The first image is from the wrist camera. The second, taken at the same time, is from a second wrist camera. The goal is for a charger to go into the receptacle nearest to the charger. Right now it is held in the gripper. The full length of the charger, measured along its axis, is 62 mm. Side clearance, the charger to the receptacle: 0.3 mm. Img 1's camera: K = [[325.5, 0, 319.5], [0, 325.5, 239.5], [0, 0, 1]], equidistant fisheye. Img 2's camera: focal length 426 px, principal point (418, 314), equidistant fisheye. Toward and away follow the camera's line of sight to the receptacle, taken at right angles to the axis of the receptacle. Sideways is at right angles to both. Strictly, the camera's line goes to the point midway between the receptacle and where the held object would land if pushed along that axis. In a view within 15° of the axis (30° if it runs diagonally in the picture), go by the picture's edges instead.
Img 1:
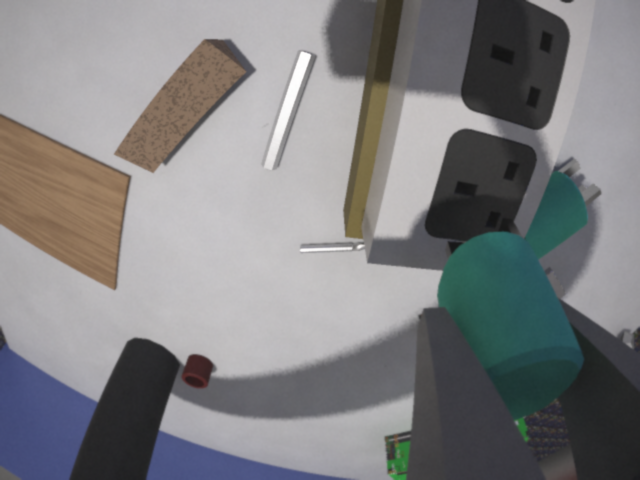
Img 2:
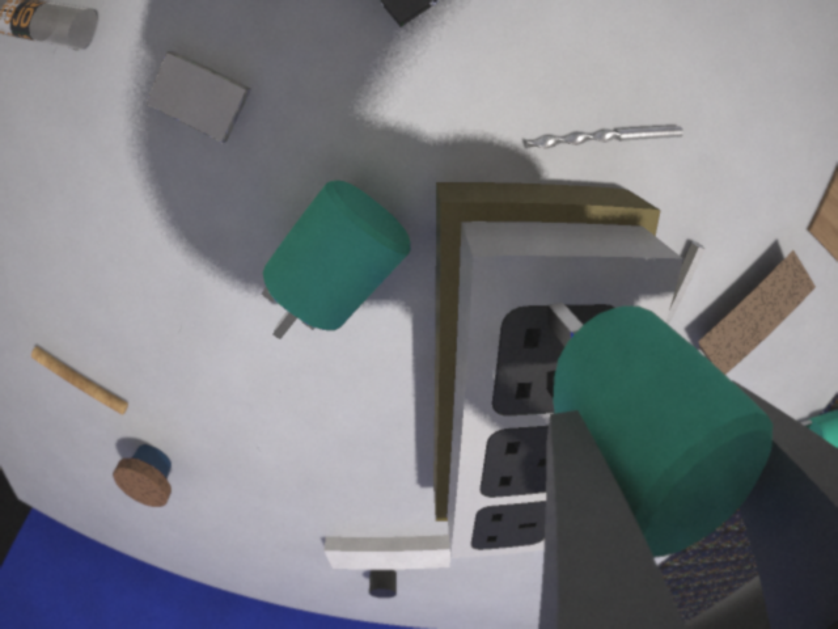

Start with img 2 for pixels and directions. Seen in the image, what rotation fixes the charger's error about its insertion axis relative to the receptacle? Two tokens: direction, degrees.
clockwise 7

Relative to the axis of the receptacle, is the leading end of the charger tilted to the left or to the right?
Left

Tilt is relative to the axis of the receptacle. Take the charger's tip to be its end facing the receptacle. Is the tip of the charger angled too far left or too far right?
Too far left

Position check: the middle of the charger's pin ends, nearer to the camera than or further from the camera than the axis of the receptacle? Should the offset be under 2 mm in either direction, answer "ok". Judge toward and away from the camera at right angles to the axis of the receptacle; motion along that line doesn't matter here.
Nearer

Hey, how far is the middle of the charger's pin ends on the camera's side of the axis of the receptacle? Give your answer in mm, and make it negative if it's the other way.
14

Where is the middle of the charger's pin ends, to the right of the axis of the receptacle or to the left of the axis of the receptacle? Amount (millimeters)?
Right, 11 mm

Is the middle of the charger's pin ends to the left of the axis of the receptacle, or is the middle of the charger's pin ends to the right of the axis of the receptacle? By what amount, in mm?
Right, 11 mm

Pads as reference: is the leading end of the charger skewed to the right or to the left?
Left
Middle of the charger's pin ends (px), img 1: (474, 246)
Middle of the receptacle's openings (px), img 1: (482, 192)
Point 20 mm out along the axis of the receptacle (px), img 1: (505, 218)
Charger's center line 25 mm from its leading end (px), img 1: (491, 294)
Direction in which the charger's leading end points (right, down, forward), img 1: [0.13, -0.60, 0.79]
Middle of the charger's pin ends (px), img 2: (583, 340)
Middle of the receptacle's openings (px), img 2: (555, 364)
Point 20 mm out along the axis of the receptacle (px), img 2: (572, 405)
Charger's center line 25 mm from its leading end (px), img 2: (624, 391)
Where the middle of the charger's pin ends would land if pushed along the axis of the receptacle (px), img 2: (570, 319)
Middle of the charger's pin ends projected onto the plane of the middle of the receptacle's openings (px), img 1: (464, 230)

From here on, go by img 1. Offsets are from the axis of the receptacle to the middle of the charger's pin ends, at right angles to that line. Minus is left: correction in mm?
15 mm

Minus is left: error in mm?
-15 mm
